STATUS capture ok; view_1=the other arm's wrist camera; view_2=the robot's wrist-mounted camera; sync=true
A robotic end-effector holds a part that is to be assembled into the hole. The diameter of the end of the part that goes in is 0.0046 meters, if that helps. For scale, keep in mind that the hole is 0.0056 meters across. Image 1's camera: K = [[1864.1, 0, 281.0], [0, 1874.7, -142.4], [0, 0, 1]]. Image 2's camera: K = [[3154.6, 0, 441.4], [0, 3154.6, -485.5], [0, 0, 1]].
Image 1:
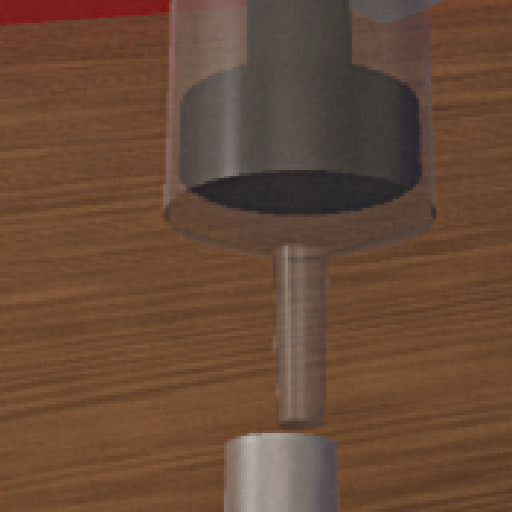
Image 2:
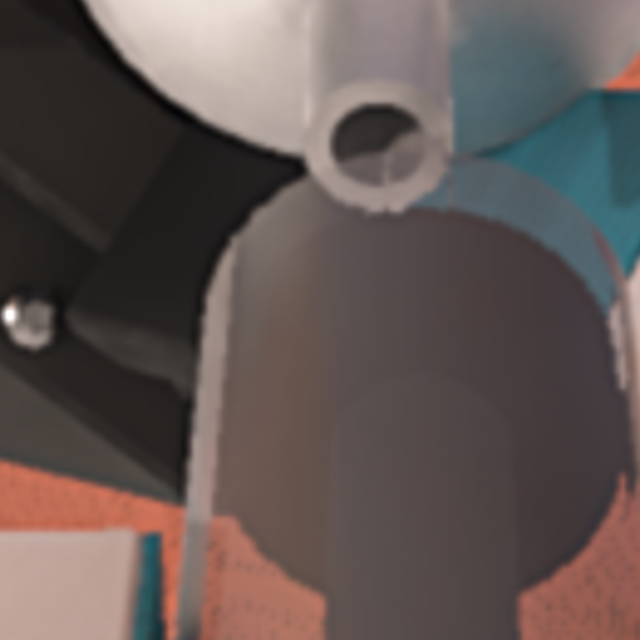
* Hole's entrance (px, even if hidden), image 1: (281, 445)
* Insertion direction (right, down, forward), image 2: [-0.01, -0.36, 0.93]
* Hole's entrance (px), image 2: (378, 144)
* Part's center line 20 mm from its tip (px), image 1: (300, 177)
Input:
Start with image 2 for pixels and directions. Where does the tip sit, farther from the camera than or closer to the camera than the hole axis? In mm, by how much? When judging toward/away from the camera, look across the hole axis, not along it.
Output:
0 mm
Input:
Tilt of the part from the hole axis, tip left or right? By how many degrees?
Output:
0.0 deg
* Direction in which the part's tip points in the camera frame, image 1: [0.00, 0.87, -0.49]
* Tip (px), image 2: (418, 159)
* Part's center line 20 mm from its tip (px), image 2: (420, 374)
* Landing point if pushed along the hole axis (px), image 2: (418, 141)
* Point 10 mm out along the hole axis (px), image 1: (281, 314)
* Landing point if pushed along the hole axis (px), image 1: (301, 450)
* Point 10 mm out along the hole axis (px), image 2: (377, 244)
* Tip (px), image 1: (301, 425)
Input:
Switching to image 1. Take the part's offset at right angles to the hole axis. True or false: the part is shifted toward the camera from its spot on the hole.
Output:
False
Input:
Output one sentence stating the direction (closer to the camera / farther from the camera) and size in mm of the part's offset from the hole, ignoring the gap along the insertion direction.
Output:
The part is 2 mm farther from the camera.
